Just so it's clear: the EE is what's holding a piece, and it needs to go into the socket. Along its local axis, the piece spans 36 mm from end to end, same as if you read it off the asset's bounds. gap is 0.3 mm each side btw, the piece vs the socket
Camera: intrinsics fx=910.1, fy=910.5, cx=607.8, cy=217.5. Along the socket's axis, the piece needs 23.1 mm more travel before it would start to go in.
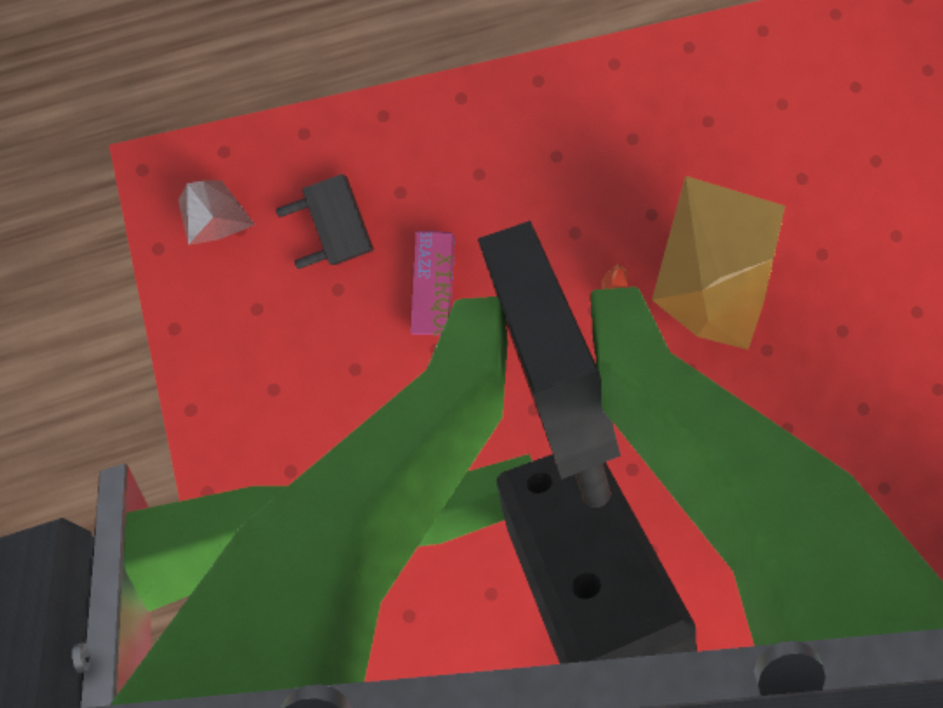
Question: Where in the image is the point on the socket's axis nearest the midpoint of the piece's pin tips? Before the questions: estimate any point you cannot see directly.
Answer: (547, 448)
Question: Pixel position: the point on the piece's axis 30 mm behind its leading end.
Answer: (539, 323)
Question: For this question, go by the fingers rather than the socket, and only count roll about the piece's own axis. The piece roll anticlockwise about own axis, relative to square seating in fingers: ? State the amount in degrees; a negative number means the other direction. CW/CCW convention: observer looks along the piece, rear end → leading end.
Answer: 14
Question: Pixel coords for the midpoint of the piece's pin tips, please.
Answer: (574, 440)
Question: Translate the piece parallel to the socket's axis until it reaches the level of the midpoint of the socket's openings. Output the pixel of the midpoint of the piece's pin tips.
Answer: (587, 523)
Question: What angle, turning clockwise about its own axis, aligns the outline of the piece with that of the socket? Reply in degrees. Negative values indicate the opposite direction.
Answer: -5
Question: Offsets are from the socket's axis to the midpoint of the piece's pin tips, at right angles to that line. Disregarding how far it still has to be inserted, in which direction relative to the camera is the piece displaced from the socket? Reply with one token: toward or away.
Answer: away
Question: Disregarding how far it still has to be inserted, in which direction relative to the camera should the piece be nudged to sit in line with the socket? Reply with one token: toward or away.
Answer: toward
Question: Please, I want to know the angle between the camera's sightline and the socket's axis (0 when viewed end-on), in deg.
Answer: 39°
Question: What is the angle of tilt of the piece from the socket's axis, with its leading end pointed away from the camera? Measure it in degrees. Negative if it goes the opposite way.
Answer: 4
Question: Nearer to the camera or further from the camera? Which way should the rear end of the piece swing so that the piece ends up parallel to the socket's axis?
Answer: further
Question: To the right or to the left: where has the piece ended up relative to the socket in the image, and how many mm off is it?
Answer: To the right, 5 mm
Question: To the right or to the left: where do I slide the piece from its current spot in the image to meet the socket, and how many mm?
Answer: To the left, 5 mm
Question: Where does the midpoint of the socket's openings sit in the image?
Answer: (561, 531)
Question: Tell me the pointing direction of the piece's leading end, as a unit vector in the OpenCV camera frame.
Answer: [0.17, 0.77, 0.61]
